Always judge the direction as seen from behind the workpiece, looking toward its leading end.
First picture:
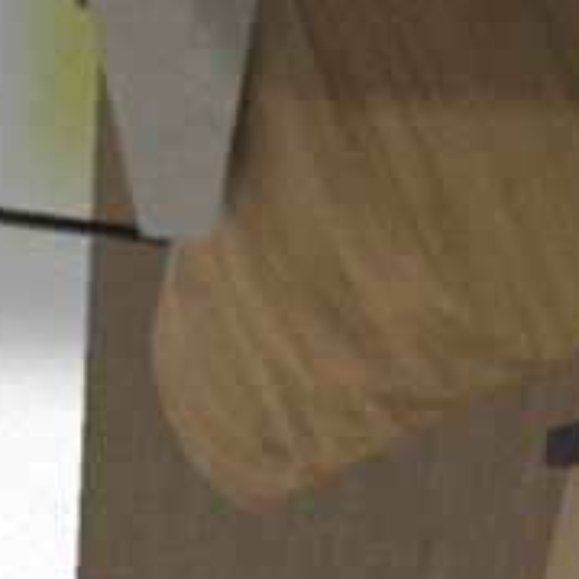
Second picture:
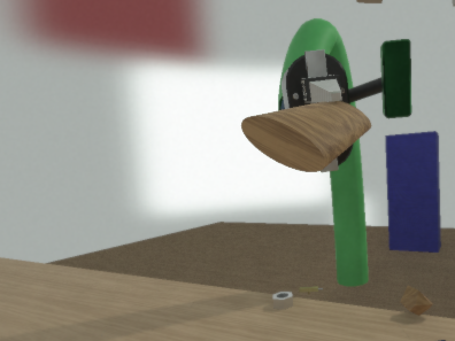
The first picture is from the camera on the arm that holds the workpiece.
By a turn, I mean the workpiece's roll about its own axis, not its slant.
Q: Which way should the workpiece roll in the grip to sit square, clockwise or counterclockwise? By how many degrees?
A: clockwise, 31°

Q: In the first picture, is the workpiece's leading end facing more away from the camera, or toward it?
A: away

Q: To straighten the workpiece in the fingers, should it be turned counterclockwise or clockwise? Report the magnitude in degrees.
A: clockwise, 31°
